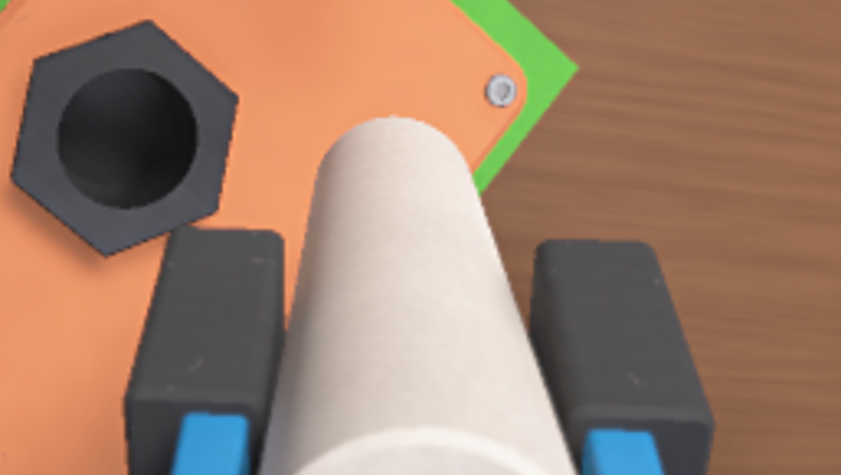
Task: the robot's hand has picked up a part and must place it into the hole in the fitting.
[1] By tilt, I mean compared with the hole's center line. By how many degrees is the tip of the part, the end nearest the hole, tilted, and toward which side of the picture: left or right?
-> 17° to the right
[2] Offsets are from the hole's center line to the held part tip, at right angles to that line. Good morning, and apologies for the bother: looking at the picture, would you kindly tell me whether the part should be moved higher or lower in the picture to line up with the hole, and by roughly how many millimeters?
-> Higher, by 4.0 mm
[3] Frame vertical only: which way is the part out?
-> Toward the bottom
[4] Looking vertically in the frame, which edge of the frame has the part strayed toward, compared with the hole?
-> The bottom edge
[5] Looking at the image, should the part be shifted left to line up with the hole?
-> Yes
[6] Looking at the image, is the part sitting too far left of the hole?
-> No
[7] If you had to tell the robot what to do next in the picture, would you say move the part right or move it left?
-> I'd say move it left.
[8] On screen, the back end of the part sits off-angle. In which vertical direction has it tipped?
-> Down
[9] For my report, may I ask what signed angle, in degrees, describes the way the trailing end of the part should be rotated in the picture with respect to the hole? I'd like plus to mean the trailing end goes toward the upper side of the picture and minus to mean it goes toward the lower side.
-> +6°
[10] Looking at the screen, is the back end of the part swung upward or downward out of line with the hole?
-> downward
